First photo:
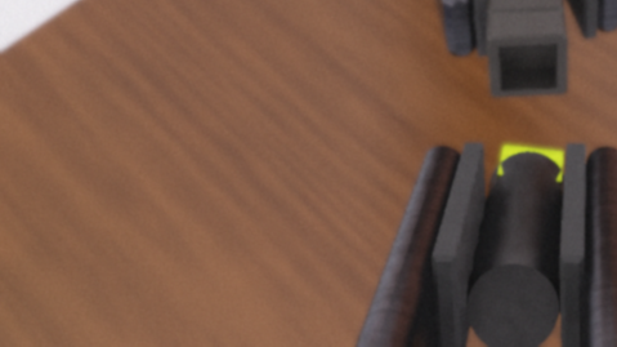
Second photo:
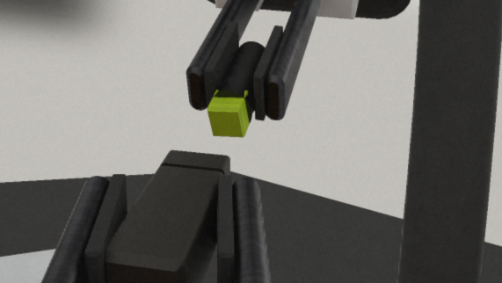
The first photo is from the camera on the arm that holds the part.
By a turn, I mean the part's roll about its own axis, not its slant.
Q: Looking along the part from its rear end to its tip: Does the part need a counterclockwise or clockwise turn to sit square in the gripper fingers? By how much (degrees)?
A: Counterclockwise, 7°

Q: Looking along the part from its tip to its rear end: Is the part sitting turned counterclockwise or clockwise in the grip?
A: Counterclockwise

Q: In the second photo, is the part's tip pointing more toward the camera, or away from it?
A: Toward

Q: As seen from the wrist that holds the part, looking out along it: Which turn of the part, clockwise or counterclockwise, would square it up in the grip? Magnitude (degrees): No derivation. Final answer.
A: Counterclockwise, 7°
